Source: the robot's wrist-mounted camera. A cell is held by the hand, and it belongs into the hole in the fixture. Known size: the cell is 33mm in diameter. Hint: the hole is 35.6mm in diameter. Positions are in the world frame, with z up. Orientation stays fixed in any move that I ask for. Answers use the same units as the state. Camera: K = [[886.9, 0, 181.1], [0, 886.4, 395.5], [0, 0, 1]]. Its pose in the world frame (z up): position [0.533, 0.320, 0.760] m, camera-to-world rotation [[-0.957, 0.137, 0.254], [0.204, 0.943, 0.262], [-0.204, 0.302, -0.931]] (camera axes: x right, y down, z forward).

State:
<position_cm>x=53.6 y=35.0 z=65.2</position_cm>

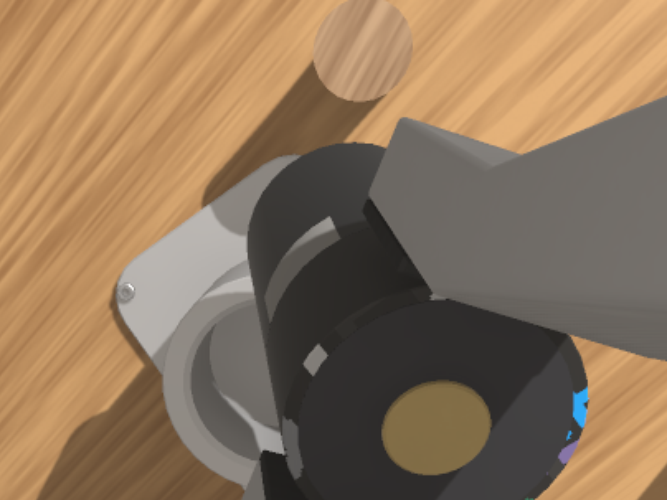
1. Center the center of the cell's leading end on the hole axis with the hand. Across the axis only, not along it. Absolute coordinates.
x=55.6 y=38.1 z=65.2
